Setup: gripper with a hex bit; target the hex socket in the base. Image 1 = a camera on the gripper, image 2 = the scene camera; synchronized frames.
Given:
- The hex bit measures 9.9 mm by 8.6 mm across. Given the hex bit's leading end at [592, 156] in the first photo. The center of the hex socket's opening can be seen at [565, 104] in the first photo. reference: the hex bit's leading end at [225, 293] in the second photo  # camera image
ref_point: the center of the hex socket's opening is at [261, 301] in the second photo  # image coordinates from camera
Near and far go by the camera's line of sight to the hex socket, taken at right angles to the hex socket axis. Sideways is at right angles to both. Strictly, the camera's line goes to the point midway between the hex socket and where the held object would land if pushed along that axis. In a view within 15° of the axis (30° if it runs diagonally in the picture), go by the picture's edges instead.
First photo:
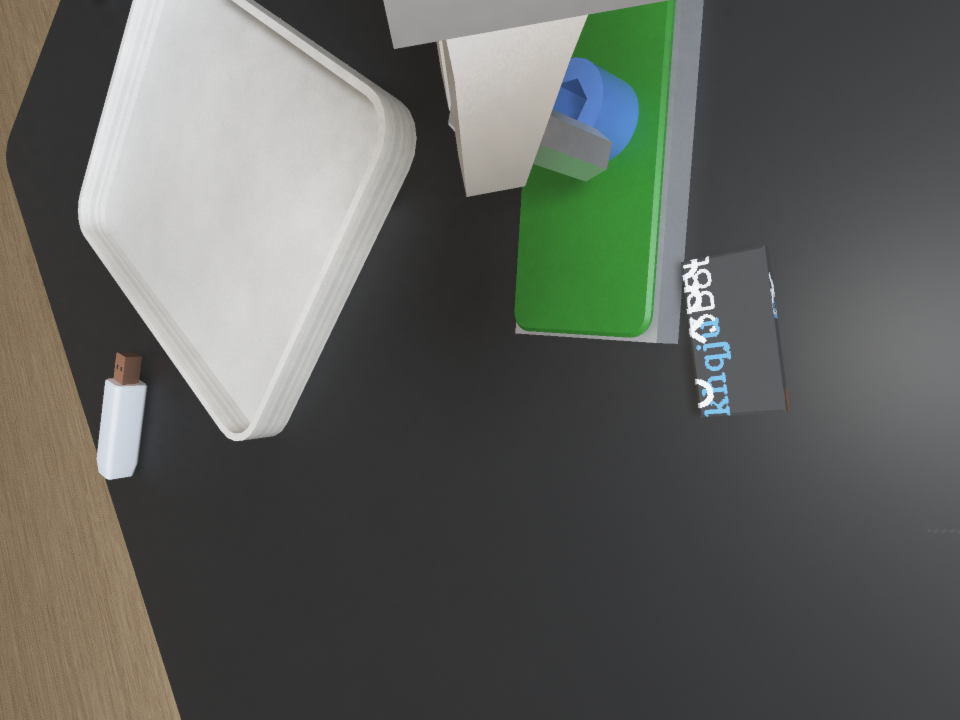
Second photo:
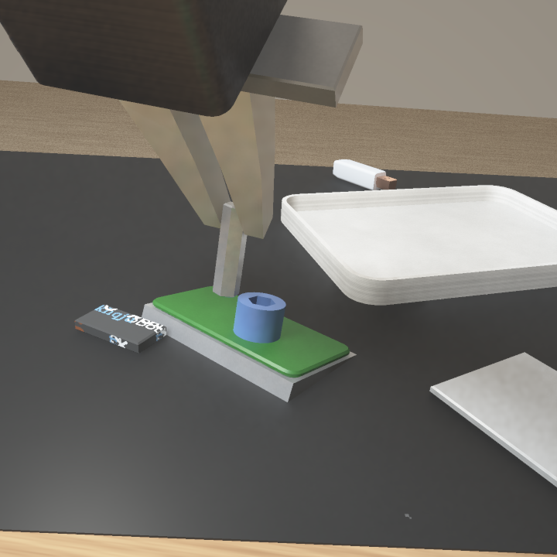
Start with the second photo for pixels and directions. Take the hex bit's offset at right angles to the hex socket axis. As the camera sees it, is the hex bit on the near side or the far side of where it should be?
the far side

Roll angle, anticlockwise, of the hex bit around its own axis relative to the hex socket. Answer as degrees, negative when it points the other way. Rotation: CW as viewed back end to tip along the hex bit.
20.2

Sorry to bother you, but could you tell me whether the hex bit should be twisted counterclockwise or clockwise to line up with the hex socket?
Clockwise

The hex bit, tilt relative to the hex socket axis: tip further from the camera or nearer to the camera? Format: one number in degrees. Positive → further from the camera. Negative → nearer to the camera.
-0.2
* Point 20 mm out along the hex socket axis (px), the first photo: [497, 72]
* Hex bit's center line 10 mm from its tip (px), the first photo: [561, 143]
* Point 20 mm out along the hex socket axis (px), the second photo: [270, 249]
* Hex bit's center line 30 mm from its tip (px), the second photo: [235, 215]
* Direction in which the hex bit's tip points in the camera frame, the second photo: [-0.15, 0.94, 0.31]
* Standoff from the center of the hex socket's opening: 0.2 mm
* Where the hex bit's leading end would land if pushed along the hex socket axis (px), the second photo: [225, 294]
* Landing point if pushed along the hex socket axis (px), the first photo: [593, 156]

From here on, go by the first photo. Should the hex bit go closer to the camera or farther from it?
Farther
